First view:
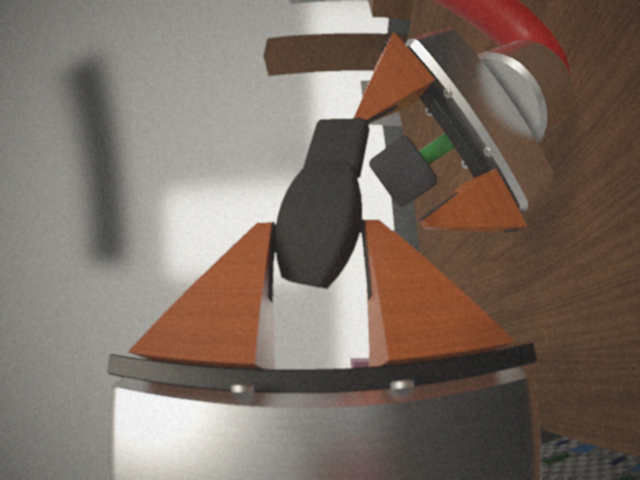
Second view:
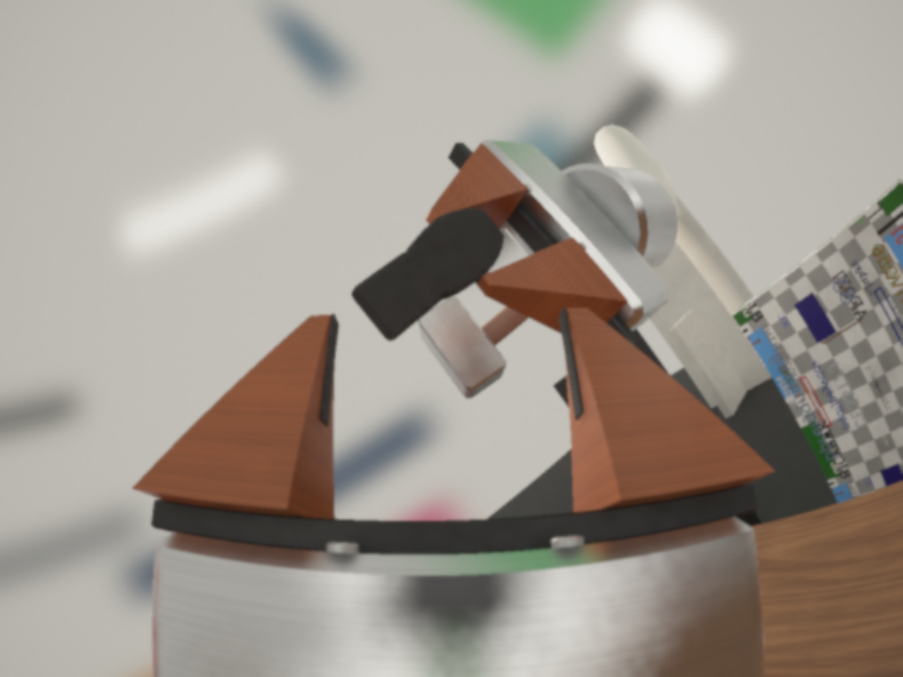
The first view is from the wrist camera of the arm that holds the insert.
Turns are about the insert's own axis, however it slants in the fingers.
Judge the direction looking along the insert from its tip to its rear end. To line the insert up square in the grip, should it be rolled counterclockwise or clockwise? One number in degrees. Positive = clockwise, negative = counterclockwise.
-19
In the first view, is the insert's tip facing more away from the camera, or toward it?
Away
